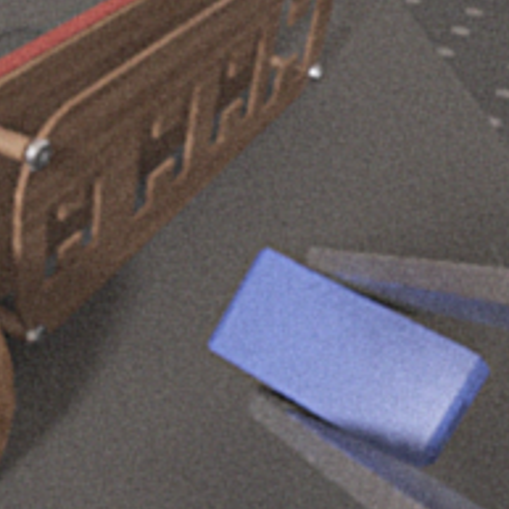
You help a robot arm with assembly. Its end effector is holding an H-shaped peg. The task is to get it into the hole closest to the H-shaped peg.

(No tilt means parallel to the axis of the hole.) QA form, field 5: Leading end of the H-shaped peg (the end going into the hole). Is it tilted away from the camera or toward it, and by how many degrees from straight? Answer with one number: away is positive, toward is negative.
5°
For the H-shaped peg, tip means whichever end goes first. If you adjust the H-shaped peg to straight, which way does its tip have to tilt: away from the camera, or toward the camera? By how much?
Toward the camera, 5 degrees
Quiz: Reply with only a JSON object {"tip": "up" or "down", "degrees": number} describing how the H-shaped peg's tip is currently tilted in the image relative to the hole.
{"tip": "up", "degrees": 6}
